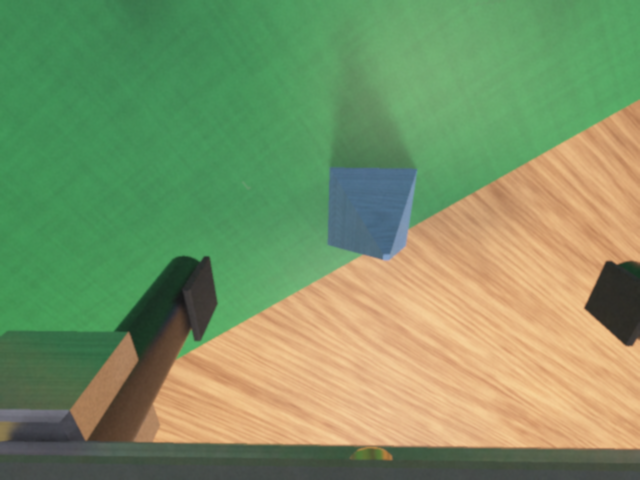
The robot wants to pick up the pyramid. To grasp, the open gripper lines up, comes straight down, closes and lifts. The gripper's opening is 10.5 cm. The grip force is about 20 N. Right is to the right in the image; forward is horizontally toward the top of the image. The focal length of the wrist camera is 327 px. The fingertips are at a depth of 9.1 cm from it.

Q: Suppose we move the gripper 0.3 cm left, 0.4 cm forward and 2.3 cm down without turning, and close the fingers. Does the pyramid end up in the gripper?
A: Yes.

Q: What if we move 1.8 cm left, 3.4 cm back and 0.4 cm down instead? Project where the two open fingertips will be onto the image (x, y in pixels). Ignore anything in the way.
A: (179, 359) and (492, 363)
